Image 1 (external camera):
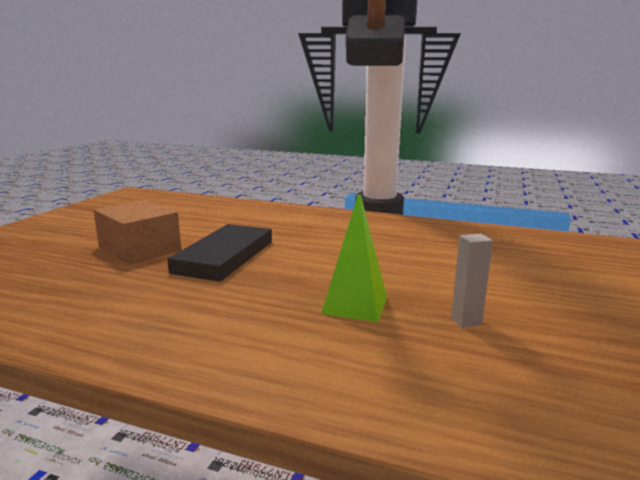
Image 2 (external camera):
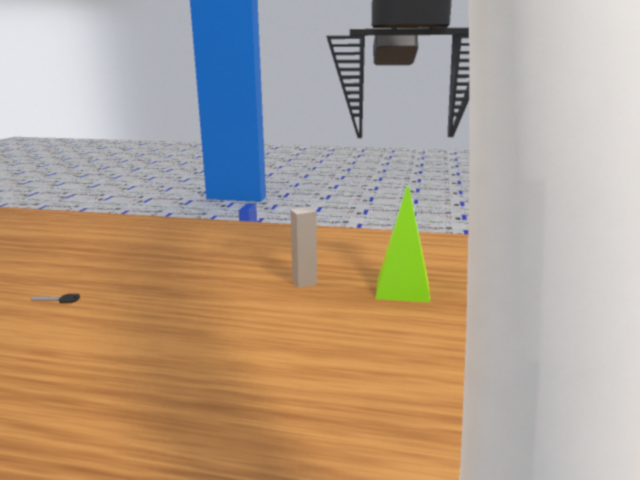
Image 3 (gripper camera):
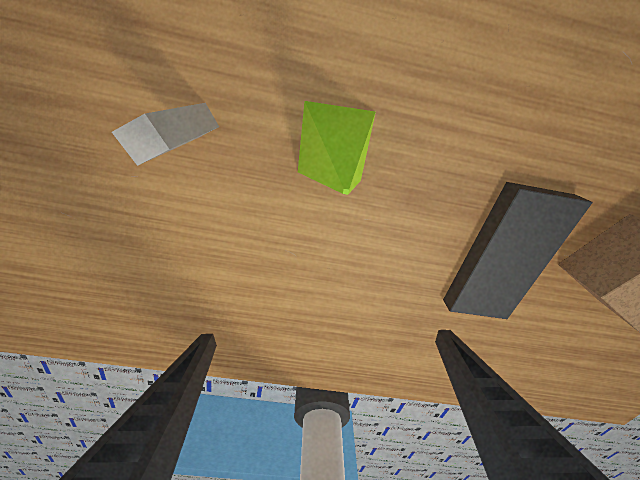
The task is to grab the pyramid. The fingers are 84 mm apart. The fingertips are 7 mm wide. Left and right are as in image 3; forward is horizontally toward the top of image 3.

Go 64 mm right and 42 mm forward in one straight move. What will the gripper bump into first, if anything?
Nothing
